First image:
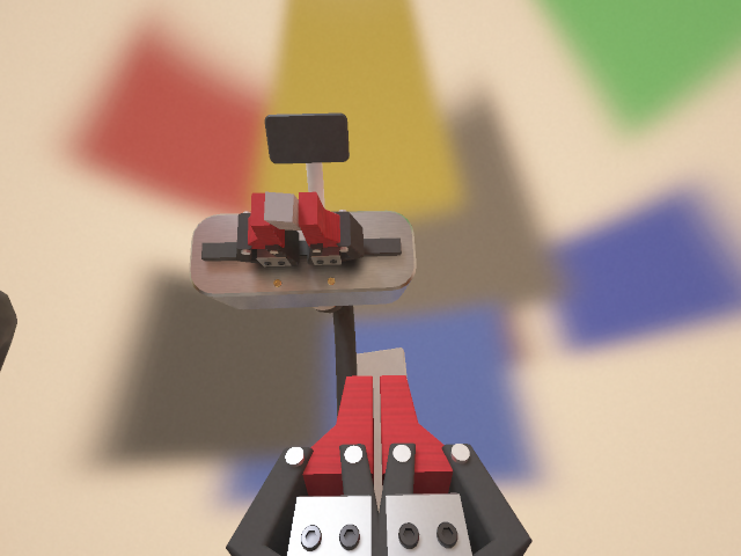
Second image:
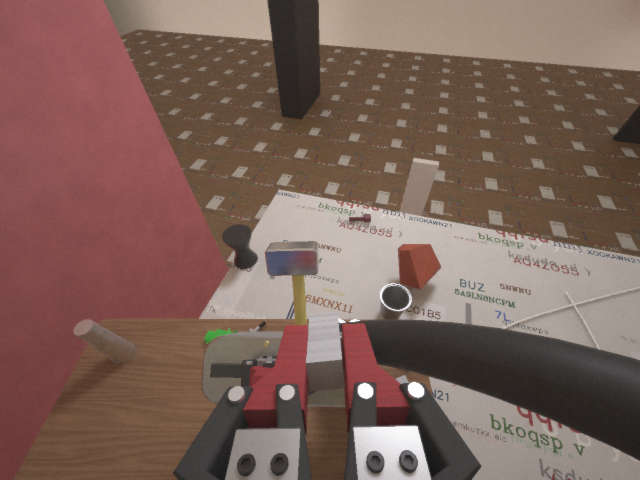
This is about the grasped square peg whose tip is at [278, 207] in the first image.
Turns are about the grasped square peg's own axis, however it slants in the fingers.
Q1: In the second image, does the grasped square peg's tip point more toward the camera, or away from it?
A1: away
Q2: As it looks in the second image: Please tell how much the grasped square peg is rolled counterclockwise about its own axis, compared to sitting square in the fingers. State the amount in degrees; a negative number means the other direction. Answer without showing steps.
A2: 6
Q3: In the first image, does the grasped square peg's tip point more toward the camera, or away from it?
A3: toward
